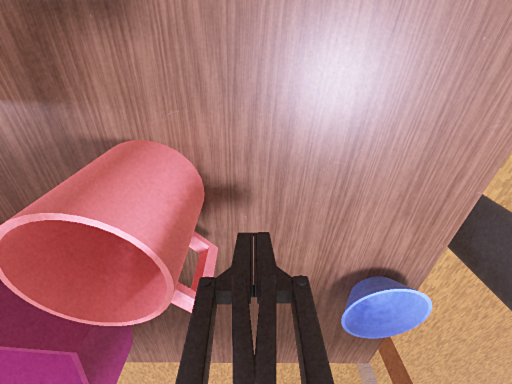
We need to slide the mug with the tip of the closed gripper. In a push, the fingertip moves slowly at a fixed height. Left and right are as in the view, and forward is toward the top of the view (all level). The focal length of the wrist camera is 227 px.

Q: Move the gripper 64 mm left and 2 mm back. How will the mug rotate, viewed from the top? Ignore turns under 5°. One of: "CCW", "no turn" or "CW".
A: no turn
